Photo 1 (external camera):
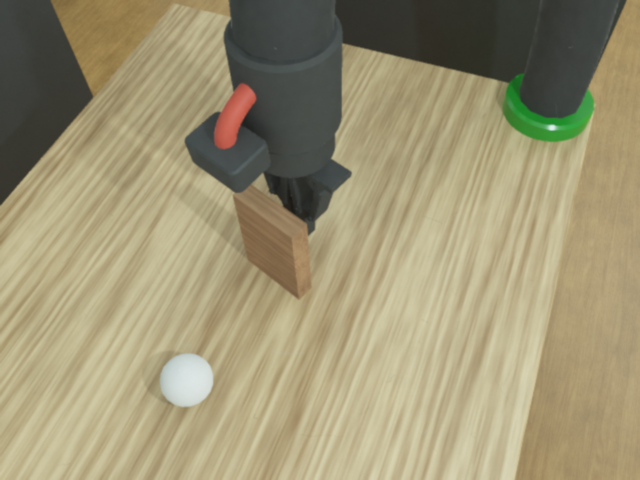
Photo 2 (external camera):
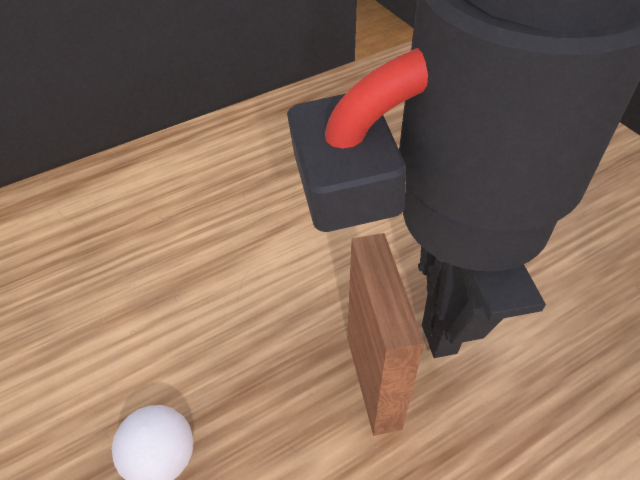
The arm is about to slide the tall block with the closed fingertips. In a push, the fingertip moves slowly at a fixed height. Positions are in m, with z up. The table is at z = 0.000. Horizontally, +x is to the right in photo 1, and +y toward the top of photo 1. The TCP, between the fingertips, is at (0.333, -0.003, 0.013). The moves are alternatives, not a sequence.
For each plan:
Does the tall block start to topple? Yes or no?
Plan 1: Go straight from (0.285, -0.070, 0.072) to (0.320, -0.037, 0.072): Yes
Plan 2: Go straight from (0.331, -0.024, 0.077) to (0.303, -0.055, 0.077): Yes
